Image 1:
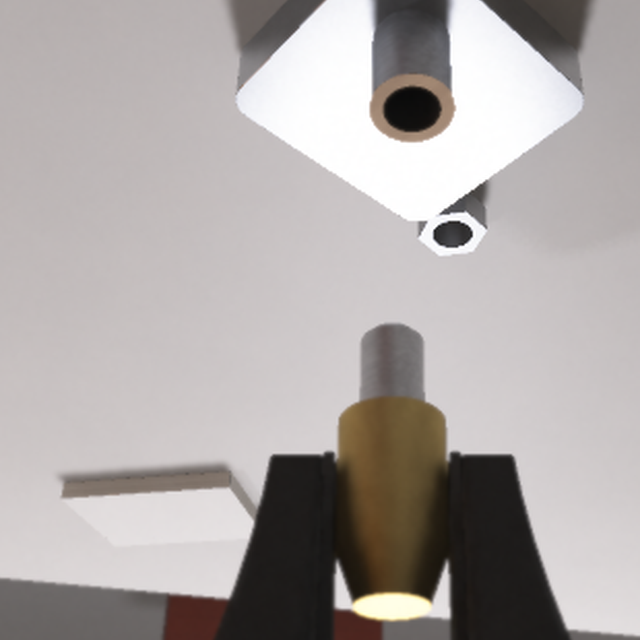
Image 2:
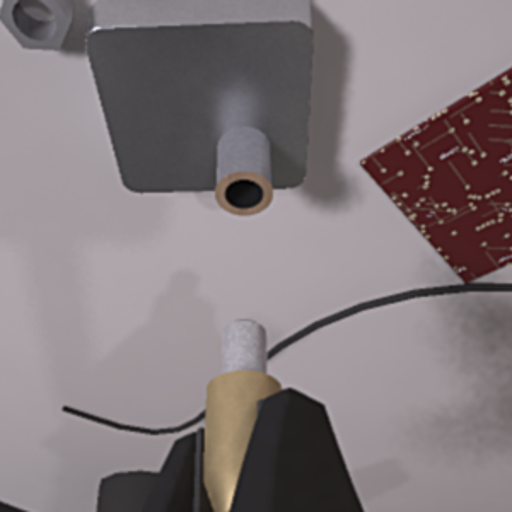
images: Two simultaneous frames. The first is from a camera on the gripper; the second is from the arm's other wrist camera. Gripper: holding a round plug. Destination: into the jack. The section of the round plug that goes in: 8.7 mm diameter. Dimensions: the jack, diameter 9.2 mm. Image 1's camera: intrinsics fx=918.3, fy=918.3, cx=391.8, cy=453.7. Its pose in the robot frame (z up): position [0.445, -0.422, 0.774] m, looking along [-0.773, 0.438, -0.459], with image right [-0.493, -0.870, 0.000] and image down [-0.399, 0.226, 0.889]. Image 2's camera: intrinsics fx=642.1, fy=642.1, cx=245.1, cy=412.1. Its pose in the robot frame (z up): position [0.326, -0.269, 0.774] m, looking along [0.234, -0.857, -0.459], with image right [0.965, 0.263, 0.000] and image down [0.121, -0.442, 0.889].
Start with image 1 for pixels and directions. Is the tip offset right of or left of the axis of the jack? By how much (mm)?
left, 3 mm
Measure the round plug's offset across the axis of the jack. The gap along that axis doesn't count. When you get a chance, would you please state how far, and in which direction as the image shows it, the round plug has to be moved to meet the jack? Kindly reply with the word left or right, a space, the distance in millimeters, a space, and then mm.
right 3 mm
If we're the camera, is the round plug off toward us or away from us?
away from us
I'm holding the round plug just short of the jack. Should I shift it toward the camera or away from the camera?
I should shift it toward the camera.
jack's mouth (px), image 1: (412, 109)
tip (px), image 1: (392, 335)
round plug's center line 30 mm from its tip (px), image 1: (392, 536)
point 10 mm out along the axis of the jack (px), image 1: (412, 157)
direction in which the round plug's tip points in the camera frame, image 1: [0.00, -0.89, 0.46]
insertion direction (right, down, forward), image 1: [0.00, -0.89, 0.46]
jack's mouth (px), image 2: (244, 194)
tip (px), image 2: (244, 328)
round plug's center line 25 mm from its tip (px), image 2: (244, 443)
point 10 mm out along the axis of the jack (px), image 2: (244, 227)
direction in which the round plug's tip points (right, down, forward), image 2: [0.00, -0.89, 0.46]
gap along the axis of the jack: 40 mm
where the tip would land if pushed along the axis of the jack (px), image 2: (244, 180)
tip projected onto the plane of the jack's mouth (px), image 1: (392, 124)
